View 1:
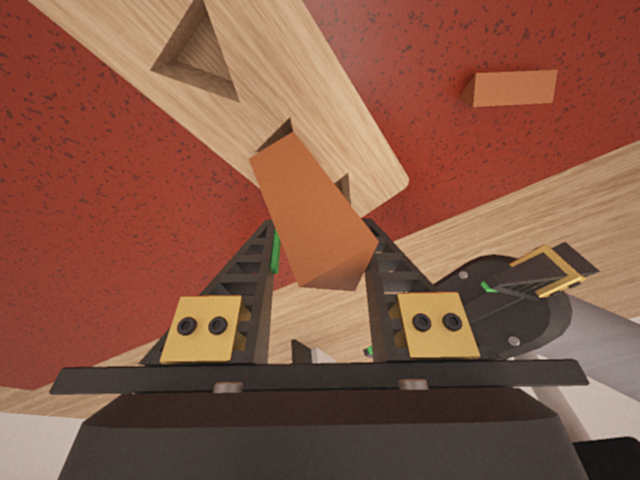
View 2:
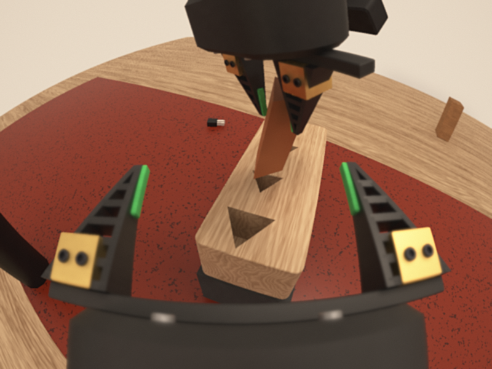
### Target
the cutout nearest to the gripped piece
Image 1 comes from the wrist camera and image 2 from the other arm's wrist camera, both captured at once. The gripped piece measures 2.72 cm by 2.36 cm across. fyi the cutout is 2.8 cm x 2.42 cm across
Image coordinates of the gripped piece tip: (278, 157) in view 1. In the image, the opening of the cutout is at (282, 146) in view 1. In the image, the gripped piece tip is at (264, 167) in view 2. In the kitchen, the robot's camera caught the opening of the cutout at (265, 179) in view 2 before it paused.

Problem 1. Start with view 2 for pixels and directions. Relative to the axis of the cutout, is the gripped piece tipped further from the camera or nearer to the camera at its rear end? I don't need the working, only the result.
Nearer
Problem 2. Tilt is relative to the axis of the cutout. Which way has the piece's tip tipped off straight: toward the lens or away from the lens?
Away from the lens, by 14°.
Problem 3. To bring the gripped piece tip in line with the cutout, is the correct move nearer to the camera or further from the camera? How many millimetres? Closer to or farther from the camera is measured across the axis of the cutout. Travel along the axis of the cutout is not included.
1.4 mm nearer
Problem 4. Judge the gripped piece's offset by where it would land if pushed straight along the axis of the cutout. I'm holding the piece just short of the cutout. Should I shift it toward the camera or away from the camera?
I should shift it toward the camera.
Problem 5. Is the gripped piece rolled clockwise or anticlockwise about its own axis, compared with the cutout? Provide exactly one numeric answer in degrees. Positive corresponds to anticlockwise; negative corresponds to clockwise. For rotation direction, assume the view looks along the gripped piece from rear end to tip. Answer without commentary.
-17
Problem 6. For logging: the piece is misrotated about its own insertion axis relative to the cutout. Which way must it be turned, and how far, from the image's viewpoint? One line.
counterclockwise 17 degrees
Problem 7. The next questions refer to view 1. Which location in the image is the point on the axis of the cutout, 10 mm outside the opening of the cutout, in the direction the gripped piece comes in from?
(282, 153)
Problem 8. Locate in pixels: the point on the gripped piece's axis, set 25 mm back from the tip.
(292, 182)
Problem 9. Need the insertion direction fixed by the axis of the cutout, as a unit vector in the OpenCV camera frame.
[-0.13, -0.69, 0.71]
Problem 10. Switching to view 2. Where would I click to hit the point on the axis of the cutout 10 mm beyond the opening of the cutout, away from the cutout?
(266, 171)
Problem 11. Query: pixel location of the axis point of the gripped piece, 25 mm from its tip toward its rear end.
(269, 148)
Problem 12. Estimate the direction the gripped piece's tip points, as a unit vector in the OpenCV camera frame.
[-0.11, 0.51, 0.85]
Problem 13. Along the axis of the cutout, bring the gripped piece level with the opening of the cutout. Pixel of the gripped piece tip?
(263, 178)
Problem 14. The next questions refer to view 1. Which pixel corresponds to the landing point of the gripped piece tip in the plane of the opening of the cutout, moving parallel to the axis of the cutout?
(278, 147)
